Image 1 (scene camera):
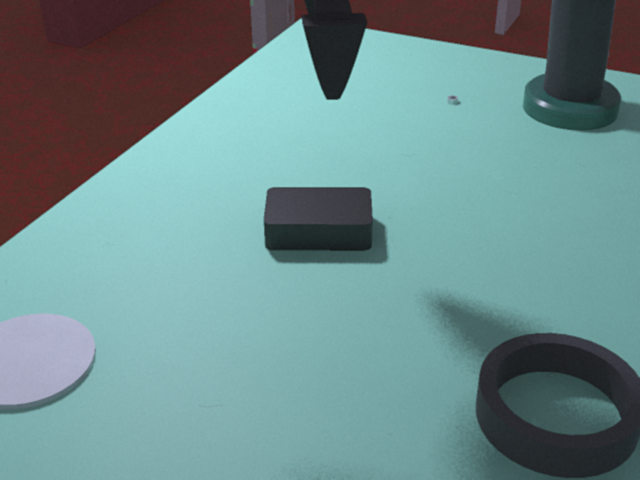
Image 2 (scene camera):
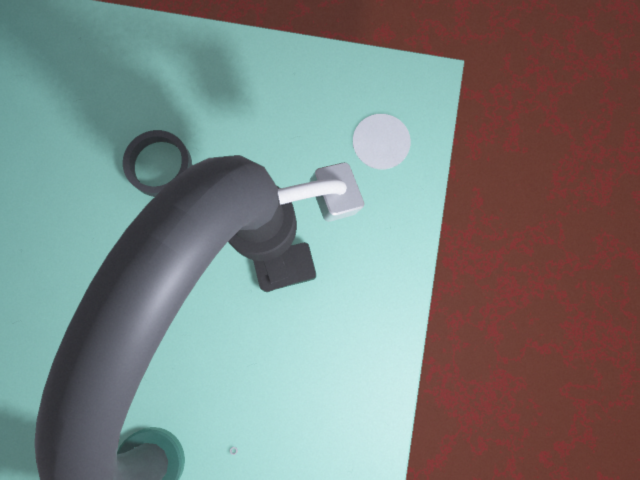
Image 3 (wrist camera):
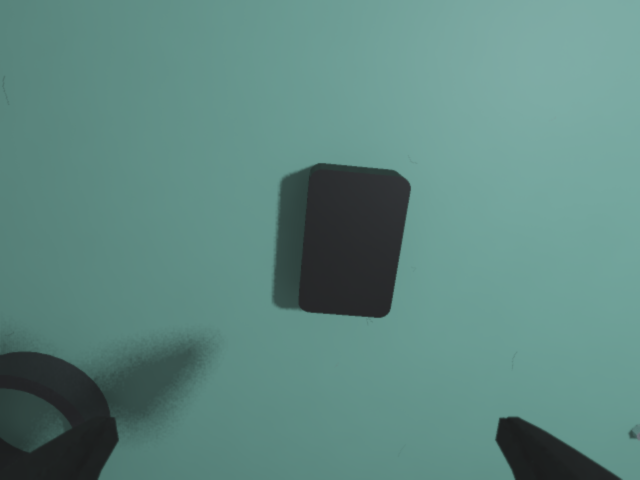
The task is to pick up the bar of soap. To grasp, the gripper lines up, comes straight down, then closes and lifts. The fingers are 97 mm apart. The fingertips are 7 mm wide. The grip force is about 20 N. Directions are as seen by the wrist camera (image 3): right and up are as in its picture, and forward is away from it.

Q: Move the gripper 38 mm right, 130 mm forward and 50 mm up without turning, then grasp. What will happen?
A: It's held firmly, and lifts cleanly.

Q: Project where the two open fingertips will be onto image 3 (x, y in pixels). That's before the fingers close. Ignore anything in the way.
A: (296, 235) and (465, 237)

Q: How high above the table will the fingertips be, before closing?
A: 10 mm
